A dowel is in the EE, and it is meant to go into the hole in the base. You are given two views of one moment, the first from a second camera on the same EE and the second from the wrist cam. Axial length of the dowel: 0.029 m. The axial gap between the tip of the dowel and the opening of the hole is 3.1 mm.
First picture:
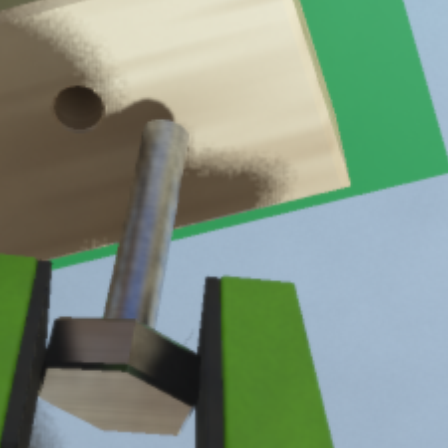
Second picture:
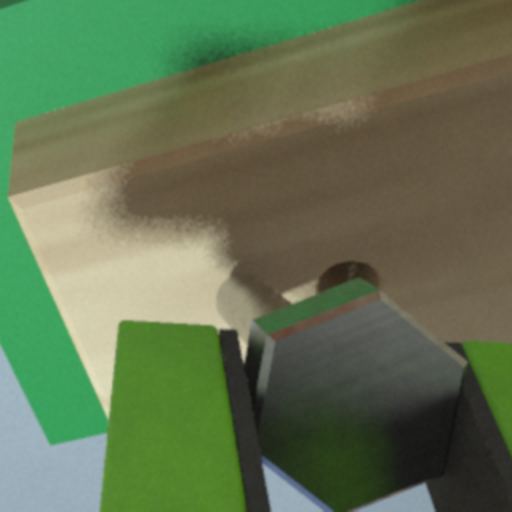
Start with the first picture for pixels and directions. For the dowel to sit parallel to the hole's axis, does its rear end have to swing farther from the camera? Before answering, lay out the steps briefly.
If it were straight, the dowel would be seen about 35° from end-on
It's seen about 59° from end-on
Its rear end leans 59 - 35 = 24° farther from the camera, so its tip points closer to the camera
So: No
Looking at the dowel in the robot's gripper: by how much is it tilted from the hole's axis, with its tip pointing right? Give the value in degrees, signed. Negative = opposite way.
+6
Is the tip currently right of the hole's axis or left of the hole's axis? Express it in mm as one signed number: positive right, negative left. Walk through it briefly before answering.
Tip at (166, 133), hole at (78, 109)
Gap along the axis ≈ 3.1 mm
Pushed straight in, it lands at (167, 117)
Its miss has a component of 89.1 px right
Scale that way ≈ 8.08 px/mm
Offset = 89.1 / 8.08 = 11.0 mm
So: +11.0
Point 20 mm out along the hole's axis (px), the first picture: (56, 222)
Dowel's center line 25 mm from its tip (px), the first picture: (122, 355)
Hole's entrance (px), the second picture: (349, 287)
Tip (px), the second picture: (243, 300)
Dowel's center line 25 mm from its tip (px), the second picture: (337, 387)
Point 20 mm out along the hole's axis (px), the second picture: (398, 434)
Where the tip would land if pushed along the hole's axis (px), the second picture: (239, 280)
